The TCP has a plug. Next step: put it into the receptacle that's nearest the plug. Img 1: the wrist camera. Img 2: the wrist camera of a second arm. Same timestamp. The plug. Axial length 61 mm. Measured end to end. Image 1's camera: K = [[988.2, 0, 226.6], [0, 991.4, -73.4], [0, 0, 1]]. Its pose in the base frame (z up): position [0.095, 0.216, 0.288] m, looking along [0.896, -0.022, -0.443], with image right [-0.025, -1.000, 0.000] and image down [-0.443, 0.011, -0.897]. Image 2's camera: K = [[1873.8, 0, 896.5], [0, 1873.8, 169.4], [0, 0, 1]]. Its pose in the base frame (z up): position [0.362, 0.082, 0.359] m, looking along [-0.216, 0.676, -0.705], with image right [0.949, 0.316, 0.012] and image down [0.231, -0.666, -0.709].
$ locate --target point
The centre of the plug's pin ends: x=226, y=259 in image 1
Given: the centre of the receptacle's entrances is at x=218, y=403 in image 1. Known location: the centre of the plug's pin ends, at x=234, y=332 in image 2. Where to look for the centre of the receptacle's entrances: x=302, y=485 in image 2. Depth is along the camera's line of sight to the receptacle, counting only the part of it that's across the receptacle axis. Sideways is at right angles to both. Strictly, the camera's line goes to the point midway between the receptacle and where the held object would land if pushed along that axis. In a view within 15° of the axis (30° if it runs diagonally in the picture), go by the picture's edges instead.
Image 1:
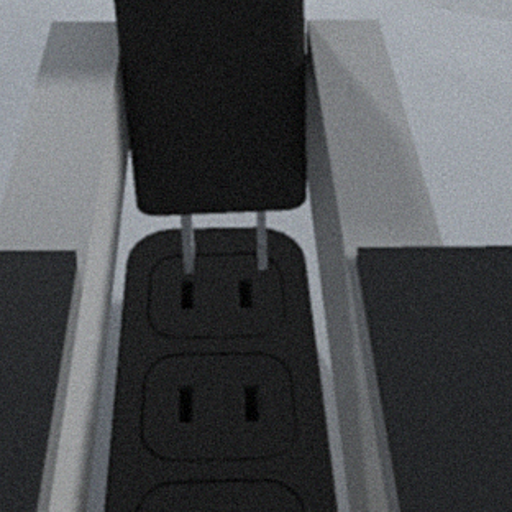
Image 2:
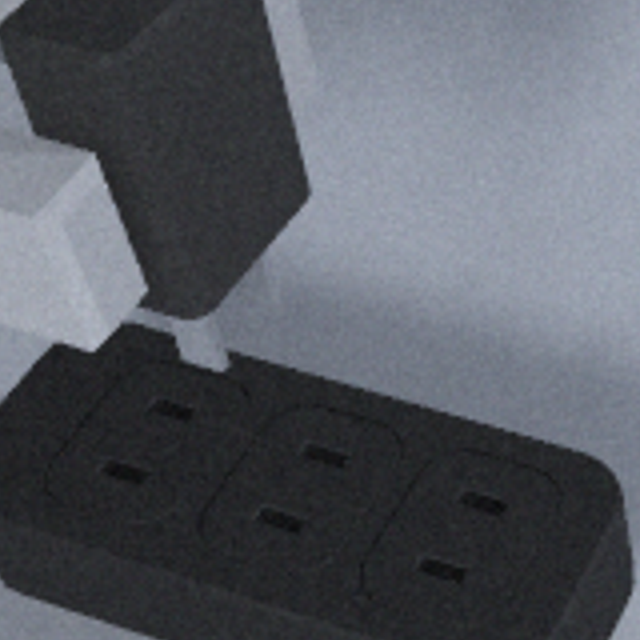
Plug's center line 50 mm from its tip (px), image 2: x=146, y=49
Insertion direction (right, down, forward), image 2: [-0.01, 0.71, 0.70]

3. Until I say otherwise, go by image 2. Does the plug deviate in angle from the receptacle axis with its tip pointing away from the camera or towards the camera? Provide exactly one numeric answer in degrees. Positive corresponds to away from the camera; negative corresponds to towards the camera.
-2

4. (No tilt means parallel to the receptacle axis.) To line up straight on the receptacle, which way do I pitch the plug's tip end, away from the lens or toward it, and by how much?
Away from the lens, 2°
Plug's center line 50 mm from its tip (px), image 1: x=211, y=13
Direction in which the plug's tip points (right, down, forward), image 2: [-0.03, 0.74, 0.67]
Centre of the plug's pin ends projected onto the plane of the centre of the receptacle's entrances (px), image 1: x=226, y=406
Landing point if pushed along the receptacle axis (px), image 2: x=292, y=492
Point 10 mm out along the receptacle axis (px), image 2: x=287, y=446
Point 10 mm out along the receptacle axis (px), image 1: x=217, y=367

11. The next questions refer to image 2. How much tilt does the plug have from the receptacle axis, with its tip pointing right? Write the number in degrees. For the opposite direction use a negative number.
-2

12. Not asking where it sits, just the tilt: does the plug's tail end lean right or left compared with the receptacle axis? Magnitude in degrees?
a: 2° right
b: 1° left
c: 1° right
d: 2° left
a

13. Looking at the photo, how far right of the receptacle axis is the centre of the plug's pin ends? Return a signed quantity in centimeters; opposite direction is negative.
-0.16

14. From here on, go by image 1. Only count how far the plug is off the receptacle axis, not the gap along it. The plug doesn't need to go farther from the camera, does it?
Yes, it does.

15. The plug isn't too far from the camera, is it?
No, it isn't.

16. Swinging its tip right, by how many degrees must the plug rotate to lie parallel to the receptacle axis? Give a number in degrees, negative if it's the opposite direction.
-3

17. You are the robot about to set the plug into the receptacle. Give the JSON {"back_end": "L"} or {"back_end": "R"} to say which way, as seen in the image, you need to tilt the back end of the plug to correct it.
{"back_end": "R"}
